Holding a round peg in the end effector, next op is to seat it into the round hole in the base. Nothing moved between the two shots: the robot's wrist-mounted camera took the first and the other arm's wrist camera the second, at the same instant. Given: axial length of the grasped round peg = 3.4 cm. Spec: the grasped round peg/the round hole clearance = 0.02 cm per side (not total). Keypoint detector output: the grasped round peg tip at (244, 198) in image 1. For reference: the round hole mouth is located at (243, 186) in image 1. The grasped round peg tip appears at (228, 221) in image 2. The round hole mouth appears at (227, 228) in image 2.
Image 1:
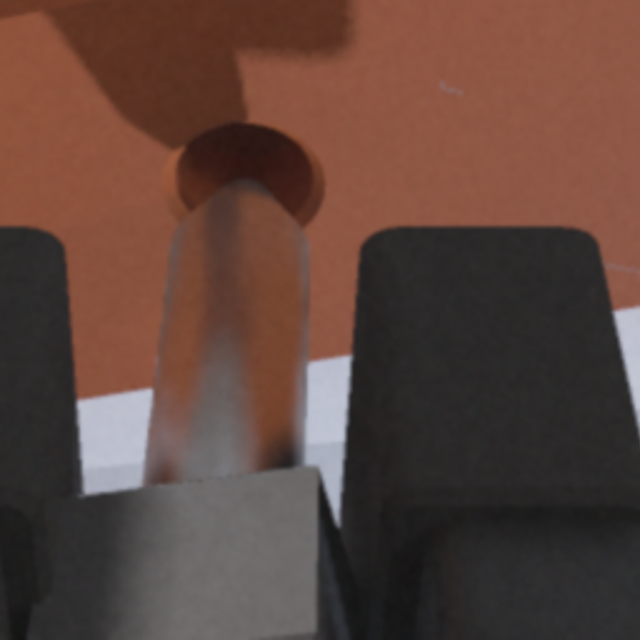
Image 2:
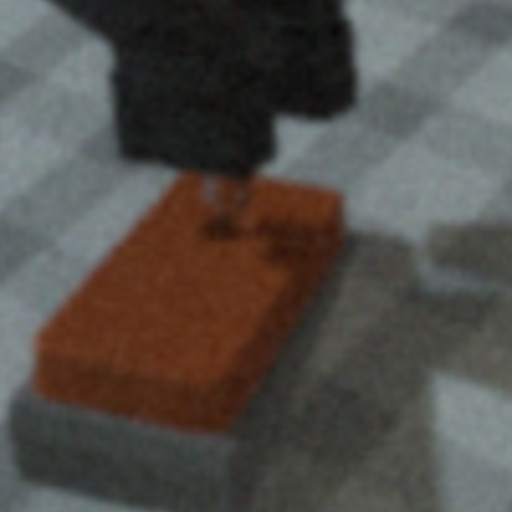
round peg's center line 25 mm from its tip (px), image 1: (217, 565)
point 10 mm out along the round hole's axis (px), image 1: (241, 308)
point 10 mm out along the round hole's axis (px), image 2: (229, 171)
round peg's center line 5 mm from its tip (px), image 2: (229, 192)
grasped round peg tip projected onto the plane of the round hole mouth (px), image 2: (228, 228)
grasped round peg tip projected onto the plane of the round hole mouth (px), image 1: (244, 183)
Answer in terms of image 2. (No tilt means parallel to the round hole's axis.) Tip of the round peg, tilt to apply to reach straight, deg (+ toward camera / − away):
-2°
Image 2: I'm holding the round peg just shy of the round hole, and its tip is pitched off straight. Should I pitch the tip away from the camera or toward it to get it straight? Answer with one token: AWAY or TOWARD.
AWAY
